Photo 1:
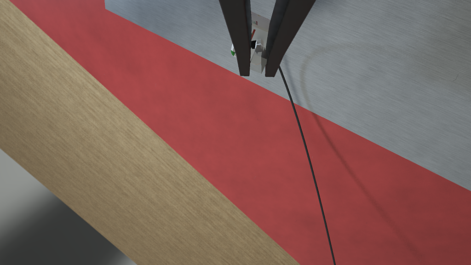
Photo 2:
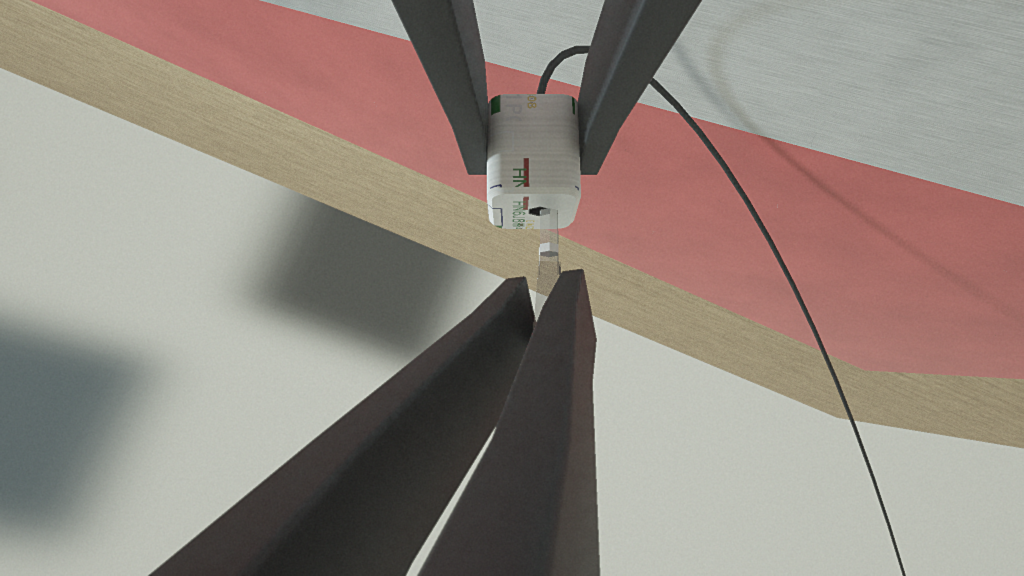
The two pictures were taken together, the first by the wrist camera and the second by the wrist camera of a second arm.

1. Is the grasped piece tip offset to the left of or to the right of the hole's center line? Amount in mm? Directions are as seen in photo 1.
right, 3.7 mm
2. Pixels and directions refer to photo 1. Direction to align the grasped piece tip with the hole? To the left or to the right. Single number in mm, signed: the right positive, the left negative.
-3.7
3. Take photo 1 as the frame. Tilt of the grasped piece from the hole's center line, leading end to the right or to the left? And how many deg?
right, 1 degree
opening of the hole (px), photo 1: (254, 44)
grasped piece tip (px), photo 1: (259, 42)
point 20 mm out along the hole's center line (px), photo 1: (253, 55)
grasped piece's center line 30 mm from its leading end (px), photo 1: (258, 59)
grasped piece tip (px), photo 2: (548, 211)
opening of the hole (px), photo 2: (539, 211)
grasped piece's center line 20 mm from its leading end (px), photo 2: (548, 280)
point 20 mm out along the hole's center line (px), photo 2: (540, 278)
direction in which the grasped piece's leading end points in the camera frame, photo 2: [0.02, -0.97, 0.26]
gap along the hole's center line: 1.7 mm
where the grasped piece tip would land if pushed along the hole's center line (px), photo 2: (548, 206)
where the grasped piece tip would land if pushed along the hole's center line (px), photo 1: (259, 41)
